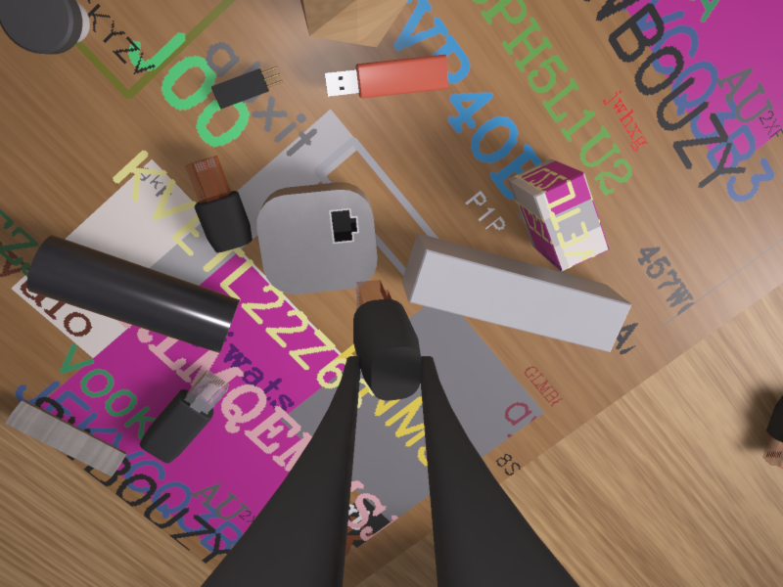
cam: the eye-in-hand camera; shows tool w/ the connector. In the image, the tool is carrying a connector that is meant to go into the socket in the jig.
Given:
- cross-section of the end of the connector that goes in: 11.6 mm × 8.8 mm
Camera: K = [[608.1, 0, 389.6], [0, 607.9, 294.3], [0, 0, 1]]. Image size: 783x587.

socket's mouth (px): (341, 226)
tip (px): (368, 298)
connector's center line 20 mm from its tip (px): (383, 338)
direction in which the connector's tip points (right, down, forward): [-0.22, -0.49, 0.85]
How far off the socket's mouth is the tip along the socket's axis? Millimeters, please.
Can't tell exactly when looking along the axis: probably 55 to 80 mm. A look from the side would help.
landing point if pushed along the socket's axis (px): (357, 231)
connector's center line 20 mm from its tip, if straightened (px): (372, 327)
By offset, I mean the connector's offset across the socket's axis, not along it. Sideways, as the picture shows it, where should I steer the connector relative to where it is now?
Further left
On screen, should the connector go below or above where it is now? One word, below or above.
above
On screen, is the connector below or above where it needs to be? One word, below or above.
below
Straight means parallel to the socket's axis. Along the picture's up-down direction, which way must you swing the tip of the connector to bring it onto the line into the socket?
Downward
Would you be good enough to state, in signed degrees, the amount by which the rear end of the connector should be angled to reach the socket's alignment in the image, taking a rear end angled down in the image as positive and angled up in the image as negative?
-9°
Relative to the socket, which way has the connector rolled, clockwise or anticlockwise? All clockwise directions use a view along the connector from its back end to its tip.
clockwise
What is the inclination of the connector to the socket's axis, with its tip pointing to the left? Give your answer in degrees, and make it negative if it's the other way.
+7
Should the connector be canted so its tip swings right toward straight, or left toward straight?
Right
